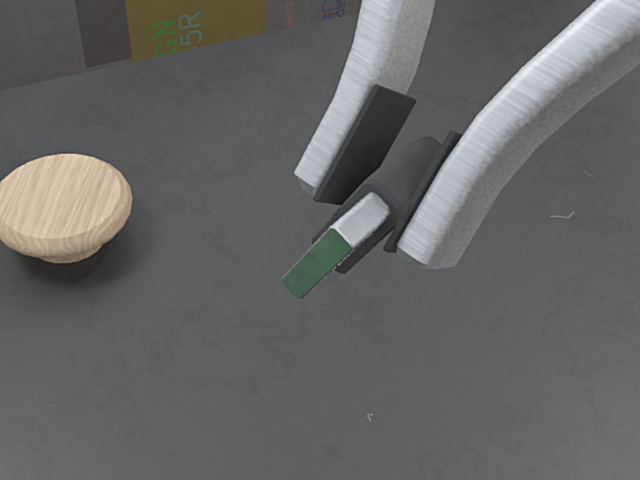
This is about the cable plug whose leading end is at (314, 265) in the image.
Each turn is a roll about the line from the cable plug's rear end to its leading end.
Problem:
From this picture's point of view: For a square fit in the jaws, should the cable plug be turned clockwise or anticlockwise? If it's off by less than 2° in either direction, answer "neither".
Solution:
anticlockwise
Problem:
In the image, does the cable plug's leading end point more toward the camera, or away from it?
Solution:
toward
